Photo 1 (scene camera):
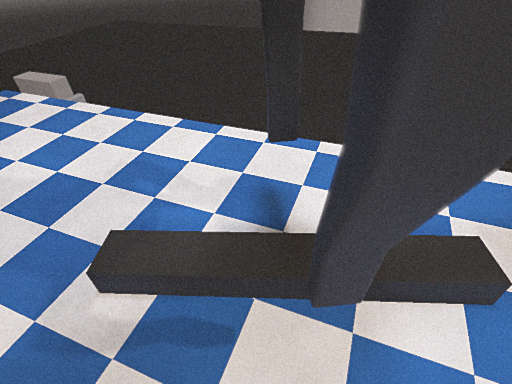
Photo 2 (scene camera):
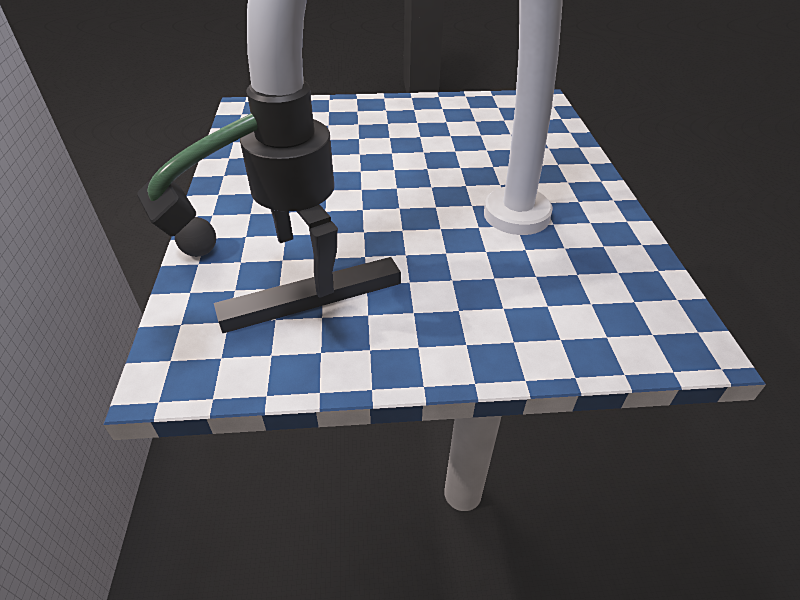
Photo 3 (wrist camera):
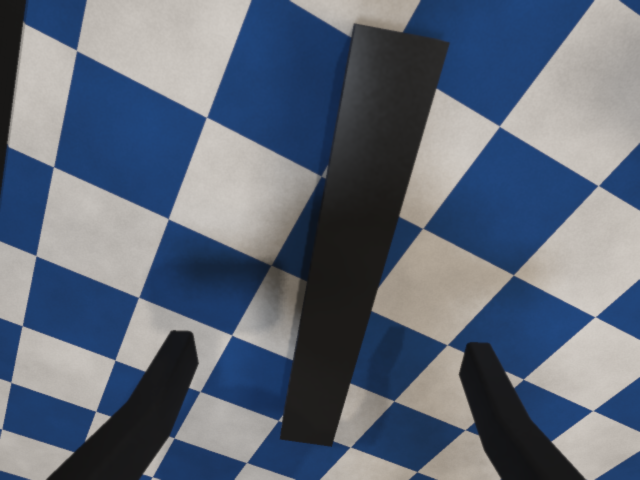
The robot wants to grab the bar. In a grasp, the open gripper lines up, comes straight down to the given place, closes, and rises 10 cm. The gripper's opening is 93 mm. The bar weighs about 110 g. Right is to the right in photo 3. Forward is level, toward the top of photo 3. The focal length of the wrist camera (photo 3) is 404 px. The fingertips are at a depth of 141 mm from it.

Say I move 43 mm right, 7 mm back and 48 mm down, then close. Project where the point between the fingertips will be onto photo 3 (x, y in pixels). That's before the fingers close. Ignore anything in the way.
[424, 290]

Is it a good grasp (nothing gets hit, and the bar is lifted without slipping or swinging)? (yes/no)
no

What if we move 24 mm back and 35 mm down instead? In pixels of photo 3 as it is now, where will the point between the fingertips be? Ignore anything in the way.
[329, 335]

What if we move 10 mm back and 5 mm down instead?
[328, 363]
